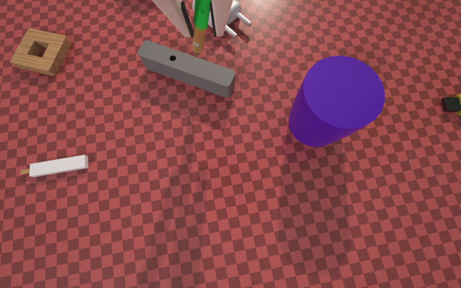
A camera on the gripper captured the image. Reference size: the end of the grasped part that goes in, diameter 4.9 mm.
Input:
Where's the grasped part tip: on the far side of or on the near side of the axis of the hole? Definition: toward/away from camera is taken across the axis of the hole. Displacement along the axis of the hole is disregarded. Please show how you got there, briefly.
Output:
Tip at (197, 52), hole at (172, 58)
Gap along the axis ≈ 10.9 mm
Pushed straight in, it lands at (199, 60)
Its miss has a component of 9.4 px to the near side
Scale that way ≈ 1.03 px/mm
Offset = 9.4 / 1.03 = 9.1 mm
Final answer: near side
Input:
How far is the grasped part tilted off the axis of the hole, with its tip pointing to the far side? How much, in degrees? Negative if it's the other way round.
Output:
12
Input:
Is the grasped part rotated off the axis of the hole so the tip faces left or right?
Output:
left
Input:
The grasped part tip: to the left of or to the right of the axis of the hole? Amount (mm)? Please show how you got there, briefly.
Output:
Tip at (197, 52), hole at (172, 58)
Gap along the axis ≈ 10.9 mm
Pushed straight in, it lands at (199, 60)
Its miss has a component of 24.3 px right
Scale that way ≈ 1.2 px/mm
Offset = 24.3 / 1.2 = 20.2 mm
Final answer: 20.2 mm right
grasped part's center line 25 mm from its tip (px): (199, 34)
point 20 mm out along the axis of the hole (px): (166, 42)
